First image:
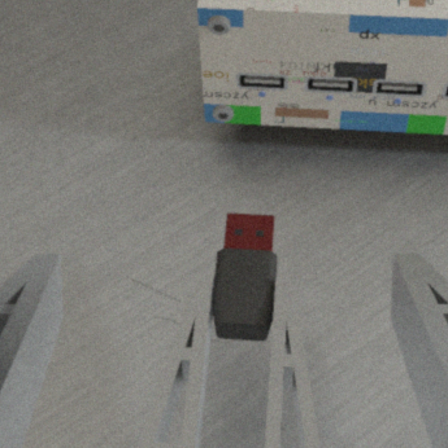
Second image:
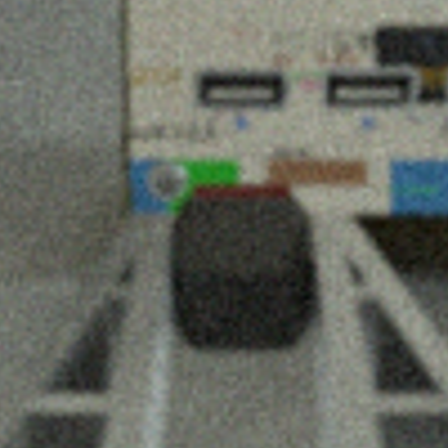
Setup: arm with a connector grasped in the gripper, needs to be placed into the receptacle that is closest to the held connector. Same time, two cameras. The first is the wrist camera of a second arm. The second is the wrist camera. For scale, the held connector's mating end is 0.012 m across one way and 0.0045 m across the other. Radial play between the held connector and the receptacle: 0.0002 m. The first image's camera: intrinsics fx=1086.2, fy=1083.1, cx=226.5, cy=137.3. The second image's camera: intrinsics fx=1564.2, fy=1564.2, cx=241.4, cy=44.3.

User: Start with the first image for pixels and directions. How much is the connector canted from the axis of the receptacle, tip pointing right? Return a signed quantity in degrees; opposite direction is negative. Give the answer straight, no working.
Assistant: -0.1

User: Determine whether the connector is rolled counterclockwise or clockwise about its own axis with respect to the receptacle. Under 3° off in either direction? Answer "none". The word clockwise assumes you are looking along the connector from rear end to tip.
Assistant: none
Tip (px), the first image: (250, 218)
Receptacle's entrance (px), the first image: (262, 81)
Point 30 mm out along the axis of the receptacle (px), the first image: (254, 170)
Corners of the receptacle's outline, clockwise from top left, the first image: (239, 74), (284, 77), (284, 88), (239, 86)
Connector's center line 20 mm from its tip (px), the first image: (245, 288)
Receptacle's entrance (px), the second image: (241, 89)
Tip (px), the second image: (241, 199)
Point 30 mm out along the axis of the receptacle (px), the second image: (241, 157)
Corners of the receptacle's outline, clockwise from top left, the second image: (199, 73), (283, 73), (283, 105), (199, 105)
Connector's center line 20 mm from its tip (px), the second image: (241, 266)
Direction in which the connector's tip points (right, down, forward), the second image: [0.00, -0.26, 0.96]
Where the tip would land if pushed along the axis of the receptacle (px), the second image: (242, 89)
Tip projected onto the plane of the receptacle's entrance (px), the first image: (262, 81)
